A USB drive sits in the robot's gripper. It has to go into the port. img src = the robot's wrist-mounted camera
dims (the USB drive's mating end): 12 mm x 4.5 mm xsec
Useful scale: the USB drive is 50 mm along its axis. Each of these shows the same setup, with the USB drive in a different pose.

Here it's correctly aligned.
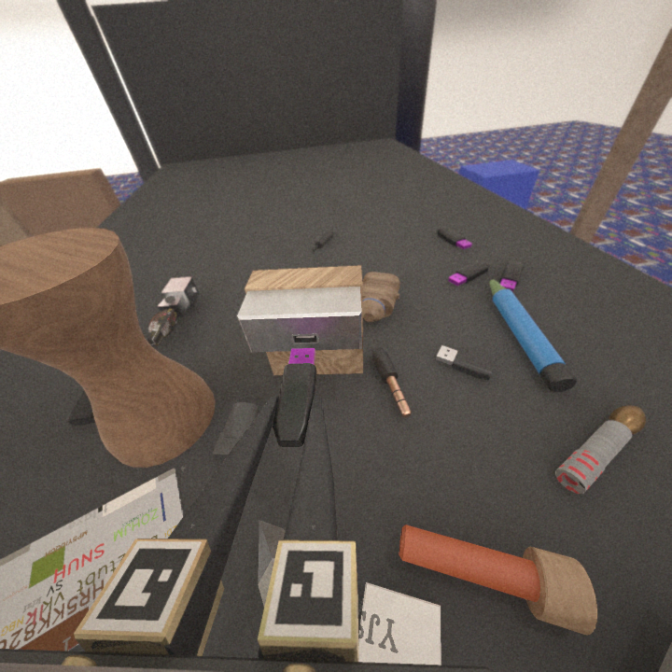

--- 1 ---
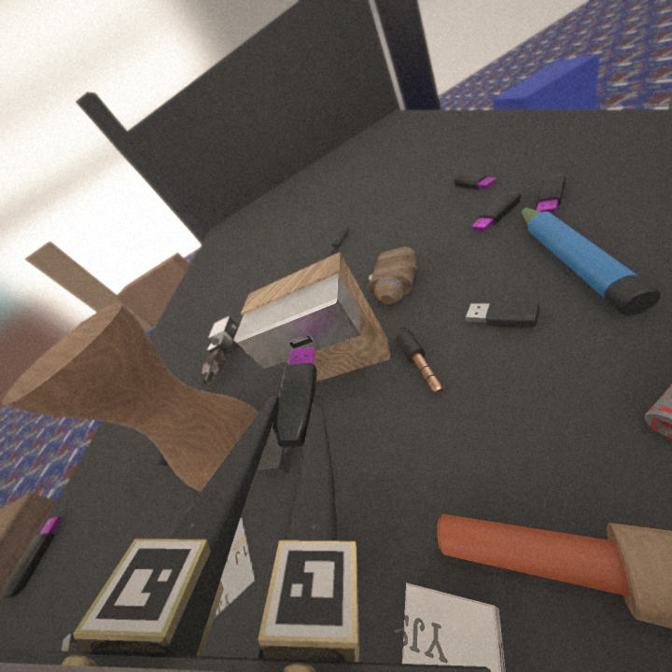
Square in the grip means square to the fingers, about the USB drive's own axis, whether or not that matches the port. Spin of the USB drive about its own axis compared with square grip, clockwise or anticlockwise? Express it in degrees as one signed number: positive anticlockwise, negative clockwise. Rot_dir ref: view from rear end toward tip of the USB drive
6.9
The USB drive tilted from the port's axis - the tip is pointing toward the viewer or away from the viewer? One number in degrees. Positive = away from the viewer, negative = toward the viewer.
0.0
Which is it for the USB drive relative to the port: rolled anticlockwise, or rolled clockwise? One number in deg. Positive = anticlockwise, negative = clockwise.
-16.5
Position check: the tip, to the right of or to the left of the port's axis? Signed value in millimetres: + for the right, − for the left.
2.0
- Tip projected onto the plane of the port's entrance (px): [305, 341]
